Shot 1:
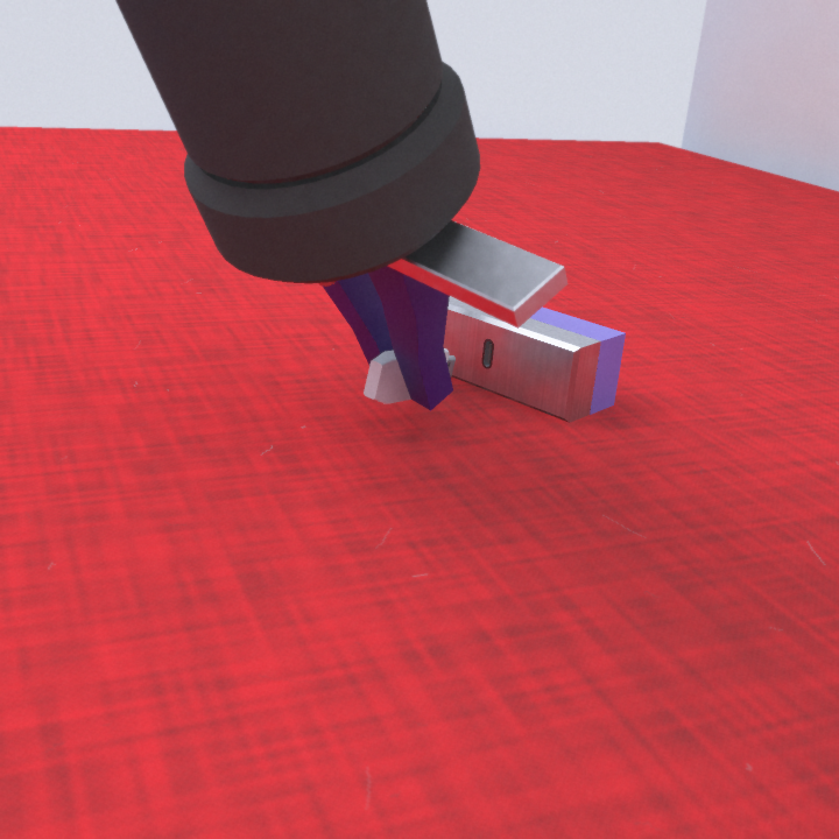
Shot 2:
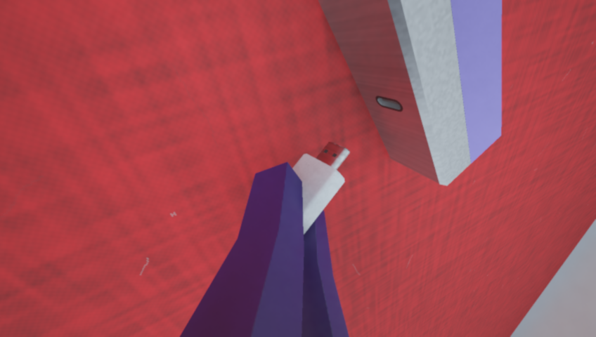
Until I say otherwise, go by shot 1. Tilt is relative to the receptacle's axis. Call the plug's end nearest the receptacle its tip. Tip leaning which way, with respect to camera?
Away from the camera.

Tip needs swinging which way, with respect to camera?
Toward the camera.

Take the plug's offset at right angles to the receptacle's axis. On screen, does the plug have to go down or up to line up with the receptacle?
Up

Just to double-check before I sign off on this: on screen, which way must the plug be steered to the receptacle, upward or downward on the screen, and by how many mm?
Upward, 0.8 mm

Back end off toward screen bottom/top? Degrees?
Toward screen top, 5°

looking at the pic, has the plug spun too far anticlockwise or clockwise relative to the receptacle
clockwise

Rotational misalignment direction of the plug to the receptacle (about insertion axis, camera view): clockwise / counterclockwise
clockwise

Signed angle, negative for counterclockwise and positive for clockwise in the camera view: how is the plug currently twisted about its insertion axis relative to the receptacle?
4°
